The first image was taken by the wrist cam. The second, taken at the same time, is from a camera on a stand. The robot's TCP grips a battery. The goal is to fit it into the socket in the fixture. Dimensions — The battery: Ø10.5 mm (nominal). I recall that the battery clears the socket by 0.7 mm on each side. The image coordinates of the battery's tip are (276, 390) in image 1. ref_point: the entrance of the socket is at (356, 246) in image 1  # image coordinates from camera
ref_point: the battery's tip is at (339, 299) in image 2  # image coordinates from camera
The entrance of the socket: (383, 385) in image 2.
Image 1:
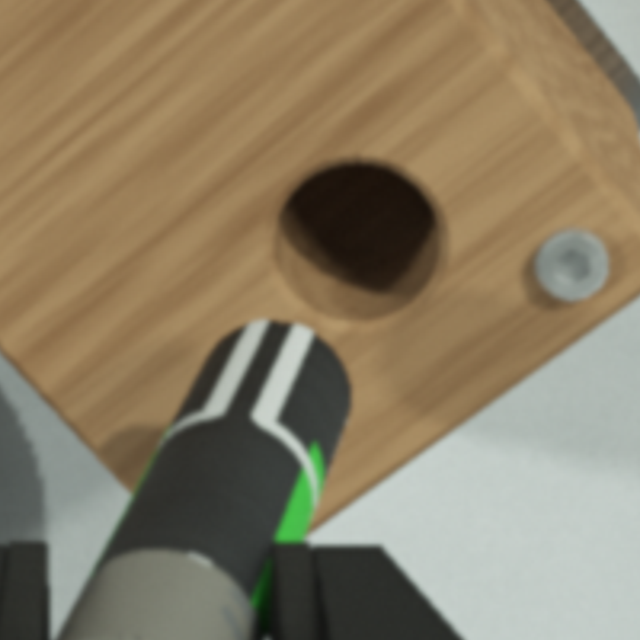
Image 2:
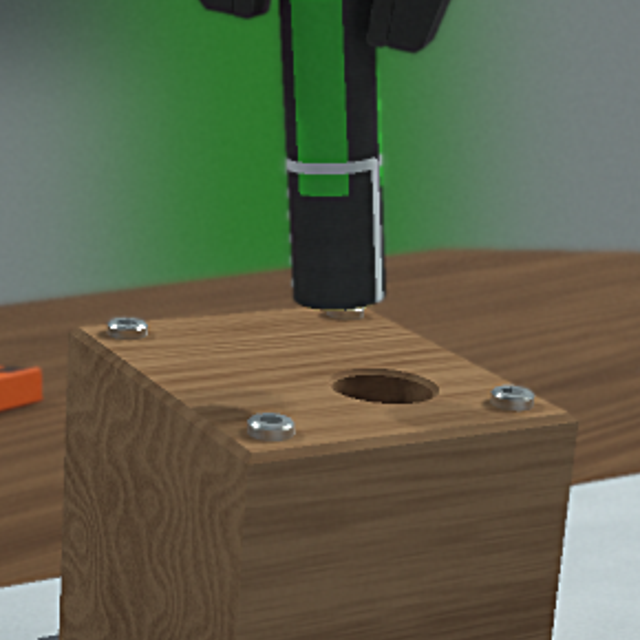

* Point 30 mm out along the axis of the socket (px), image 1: (340, 407)
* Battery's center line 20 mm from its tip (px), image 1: (217, 521)
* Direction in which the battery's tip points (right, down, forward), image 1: [0.22, -0.44, 0.87]
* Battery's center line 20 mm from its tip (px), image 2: (332, 121)
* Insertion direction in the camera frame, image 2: [-0.07, 0.95, 0.29]
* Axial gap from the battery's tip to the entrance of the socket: 11.5 mm
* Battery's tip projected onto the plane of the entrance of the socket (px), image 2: (331, 397)
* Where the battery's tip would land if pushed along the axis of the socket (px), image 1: (286, 331)

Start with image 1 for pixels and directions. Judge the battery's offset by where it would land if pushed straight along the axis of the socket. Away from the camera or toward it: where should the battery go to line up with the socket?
Toward it

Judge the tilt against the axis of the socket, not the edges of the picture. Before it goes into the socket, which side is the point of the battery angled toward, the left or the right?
It's angled toward the right.

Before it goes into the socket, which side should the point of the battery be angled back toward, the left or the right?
It should be angled back toward the left.

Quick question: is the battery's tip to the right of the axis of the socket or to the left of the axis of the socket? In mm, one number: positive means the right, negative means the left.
-4.1

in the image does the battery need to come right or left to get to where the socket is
right

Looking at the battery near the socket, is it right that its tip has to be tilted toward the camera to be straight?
No

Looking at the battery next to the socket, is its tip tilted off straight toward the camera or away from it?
Its tip is tilted off toward the camera.

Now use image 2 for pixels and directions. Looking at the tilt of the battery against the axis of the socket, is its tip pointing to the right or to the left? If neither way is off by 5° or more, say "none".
Right

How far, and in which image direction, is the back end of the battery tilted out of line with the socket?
7° to the left
